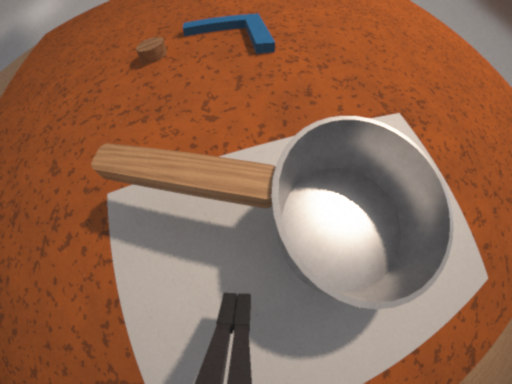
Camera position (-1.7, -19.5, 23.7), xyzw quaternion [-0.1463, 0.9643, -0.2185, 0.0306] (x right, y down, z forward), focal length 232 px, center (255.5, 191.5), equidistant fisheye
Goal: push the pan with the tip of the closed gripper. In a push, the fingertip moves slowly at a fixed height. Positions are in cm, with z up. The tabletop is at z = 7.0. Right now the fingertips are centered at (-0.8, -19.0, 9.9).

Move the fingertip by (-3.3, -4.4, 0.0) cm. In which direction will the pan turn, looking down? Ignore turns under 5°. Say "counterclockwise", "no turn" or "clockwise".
no turn

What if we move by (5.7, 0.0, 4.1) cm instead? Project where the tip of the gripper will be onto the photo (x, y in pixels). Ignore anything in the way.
(117, 252)

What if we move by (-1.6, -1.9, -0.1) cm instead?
(272, 276)

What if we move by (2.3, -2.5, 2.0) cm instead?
(208, 238)
